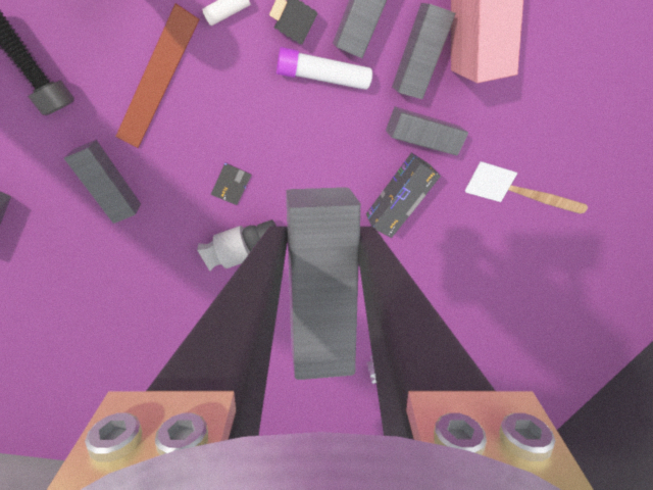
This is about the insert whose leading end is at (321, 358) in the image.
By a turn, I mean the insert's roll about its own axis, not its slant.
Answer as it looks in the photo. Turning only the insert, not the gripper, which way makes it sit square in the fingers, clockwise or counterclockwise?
Clockwise
